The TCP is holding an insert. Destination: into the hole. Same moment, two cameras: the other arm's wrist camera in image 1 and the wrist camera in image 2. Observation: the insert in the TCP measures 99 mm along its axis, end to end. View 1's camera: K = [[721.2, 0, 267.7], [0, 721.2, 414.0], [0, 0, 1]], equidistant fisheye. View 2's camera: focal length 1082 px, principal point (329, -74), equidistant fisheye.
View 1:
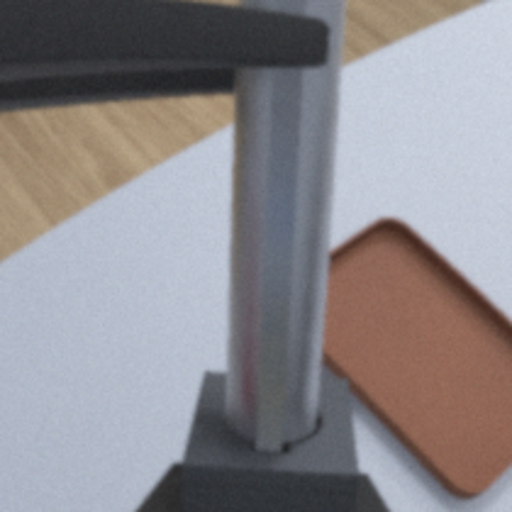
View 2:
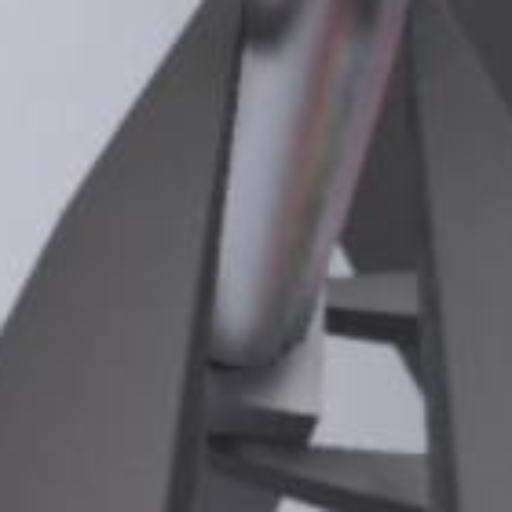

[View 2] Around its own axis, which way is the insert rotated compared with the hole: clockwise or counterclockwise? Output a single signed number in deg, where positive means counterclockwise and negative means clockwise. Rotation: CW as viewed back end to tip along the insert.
0
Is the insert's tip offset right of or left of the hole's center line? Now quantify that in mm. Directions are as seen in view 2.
right, 3 mm
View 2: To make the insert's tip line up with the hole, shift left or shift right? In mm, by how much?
left, 3 mm
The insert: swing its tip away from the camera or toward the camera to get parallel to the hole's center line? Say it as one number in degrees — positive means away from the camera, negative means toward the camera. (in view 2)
-1
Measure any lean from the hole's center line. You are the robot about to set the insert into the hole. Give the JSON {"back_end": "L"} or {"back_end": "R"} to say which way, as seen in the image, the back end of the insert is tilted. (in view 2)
{"back_end": "L"}
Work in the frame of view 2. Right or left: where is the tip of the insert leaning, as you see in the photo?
right
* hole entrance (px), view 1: (273, 417)
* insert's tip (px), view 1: (270, 422)
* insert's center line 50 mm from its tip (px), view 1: (283, 175)
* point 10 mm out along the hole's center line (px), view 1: (276, 374)
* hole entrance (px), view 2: (219, 324)
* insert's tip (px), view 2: (237, 327)
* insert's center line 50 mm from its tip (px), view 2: (286, 127)
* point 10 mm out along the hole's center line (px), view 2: (229, 290)
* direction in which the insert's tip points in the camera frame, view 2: [-0.20, 0.84, 0.50]
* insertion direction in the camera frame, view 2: [-0.25, 0.84, 0.49]
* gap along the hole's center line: 1 mm
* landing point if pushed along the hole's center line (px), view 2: (237, 329)
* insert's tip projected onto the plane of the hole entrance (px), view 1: (270, 425)
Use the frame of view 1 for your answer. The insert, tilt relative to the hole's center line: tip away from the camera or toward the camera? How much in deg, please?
toward, 3 degrees
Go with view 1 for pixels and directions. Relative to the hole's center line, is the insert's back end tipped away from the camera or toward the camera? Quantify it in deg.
away, 3 degrees
